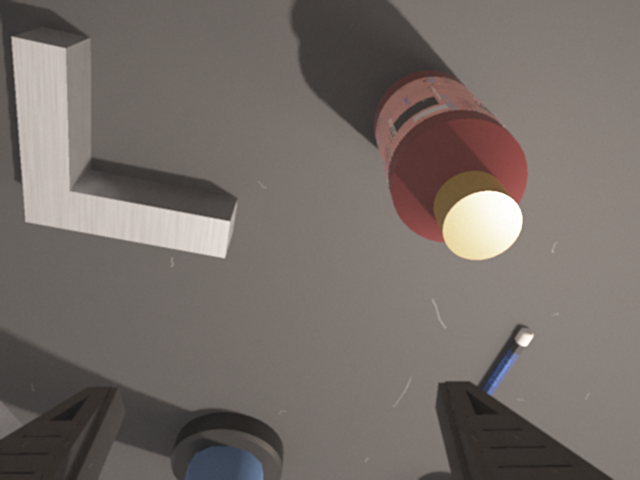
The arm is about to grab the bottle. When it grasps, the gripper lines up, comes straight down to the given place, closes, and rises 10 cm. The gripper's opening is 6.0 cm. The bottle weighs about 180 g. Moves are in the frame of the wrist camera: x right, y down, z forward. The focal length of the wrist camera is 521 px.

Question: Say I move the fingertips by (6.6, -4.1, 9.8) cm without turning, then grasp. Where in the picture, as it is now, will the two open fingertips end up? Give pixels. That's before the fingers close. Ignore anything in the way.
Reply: (393, 211) and (552, 208)

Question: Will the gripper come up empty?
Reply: No.

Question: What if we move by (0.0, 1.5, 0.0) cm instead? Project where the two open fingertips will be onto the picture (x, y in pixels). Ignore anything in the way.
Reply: (122, 478) and (436, 474)

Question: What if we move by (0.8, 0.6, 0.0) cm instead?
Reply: (166, 430) and (480, 426)
